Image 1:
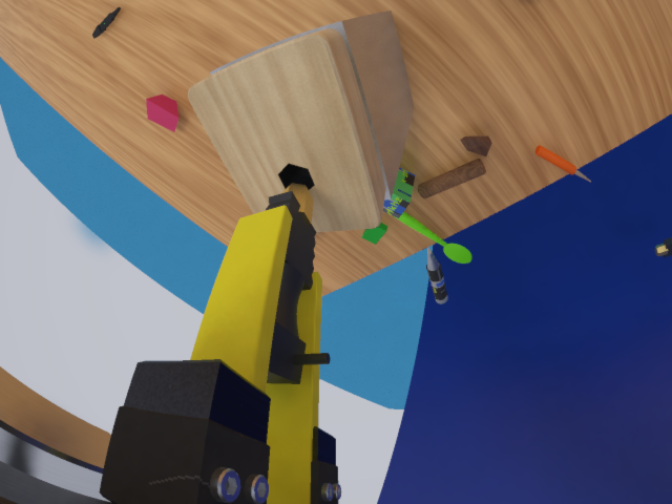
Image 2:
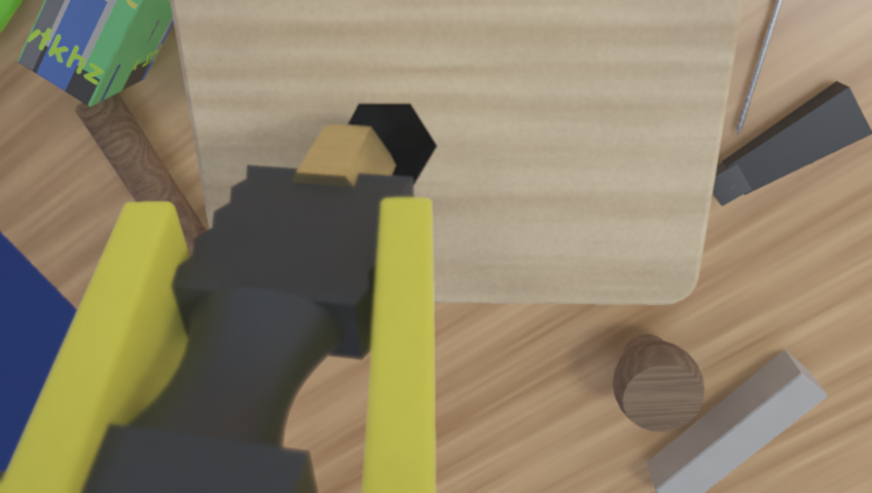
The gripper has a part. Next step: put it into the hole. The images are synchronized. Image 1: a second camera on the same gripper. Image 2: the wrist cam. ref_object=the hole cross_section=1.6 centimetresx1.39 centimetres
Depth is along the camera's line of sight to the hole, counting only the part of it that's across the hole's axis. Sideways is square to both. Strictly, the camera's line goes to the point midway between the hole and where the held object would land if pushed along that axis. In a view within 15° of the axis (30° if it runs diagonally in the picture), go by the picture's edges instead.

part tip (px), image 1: [297, 192]
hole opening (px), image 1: [296, 179]
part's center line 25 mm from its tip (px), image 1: [290, 241]
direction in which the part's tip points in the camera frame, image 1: [0.01, -0.82, 0.58]
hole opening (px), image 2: [386, 146]
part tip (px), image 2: [356, 151]
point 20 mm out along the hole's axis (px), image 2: [371, 199]
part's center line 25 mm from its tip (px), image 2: [305, 250]
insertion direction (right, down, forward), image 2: [0.05, -0.48, 0.88]
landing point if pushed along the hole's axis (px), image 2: [359, 145]
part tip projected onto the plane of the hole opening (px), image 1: [299, 188]
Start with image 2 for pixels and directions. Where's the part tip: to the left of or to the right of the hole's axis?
left
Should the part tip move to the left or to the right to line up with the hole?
right
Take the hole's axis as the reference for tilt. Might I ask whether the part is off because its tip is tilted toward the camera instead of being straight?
Yes
